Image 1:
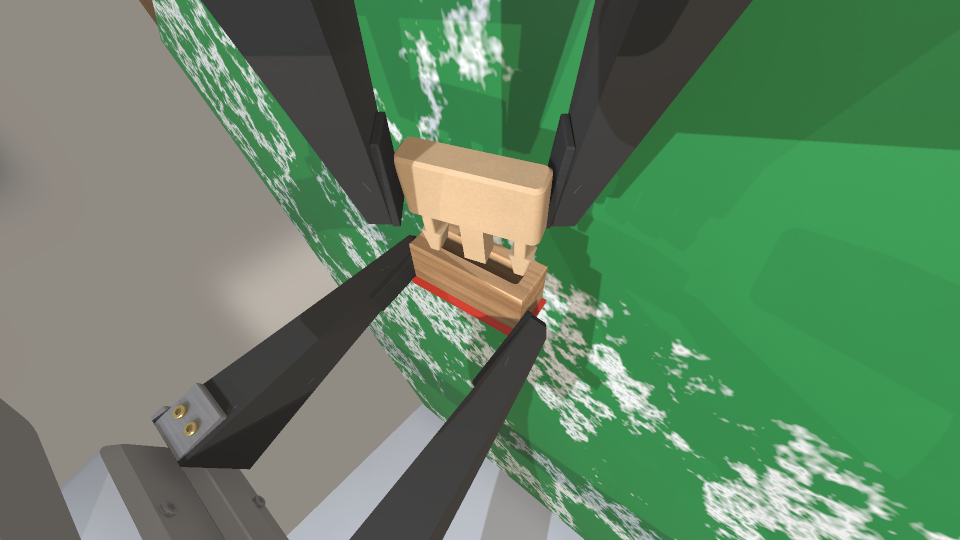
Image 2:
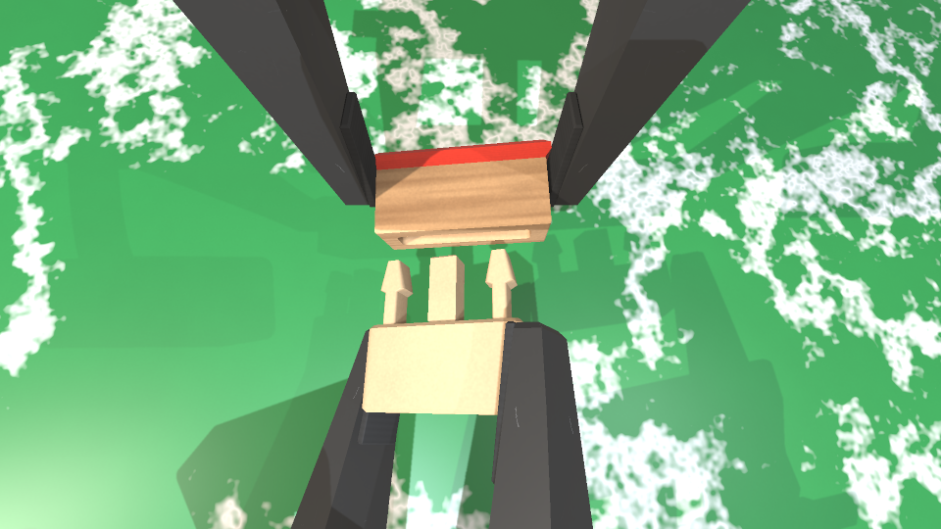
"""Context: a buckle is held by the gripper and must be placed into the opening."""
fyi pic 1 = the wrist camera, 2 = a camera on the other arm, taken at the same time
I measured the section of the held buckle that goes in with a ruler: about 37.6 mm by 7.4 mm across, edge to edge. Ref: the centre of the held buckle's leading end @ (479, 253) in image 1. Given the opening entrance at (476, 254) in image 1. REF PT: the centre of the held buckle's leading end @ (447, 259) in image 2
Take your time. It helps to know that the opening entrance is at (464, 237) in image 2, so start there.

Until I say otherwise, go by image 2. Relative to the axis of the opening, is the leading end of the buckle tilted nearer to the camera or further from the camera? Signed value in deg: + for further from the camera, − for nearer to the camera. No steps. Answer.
7
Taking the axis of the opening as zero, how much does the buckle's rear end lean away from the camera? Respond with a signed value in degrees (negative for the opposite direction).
-7
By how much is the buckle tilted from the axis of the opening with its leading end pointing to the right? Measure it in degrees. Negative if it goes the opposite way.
2
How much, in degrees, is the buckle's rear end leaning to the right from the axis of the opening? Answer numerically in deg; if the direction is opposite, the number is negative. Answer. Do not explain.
-2
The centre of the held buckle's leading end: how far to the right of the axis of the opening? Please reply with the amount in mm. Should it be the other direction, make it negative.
-5
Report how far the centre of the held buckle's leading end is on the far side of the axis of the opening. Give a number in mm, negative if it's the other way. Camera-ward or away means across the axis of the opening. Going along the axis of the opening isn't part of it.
-4
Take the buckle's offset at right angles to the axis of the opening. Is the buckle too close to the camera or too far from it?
Too close
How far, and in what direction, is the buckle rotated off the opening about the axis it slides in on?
11 degrees counterclockwise
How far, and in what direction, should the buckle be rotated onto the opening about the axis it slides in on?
11 degrees clockwise
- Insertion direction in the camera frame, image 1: [0.03, 0.65, 0.76]
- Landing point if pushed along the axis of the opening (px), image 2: (447, 234)
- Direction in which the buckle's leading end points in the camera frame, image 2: [0.01, -0.94, 0.35]
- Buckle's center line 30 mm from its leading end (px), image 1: (472, 189)
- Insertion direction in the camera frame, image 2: [-0.03, -0.97, 0.23]
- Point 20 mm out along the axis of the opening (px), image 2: (466, 305)
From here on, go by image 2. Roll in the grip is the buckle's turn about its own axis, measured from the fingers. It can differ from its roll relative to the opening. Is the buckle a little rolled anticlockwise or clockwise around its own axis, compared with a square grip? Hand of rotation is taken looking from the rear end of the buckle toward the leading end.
Clockwise
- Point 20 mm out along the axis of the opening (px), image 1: (474, 212)
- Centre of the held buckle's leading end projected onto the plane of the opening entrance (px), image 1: (479, 267)
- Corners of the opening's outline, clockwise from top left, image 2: (396, 237), (532, 229), (530, 238), (403, 245)
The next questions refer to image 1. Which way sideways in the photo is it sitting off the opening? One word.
right
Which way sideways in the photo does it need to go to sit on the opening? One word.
left
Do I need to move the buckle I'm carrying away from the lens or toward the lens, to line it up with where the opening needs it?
I need to move it away from the lens.
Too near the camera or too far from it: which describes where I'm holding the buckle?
Too near the camera.
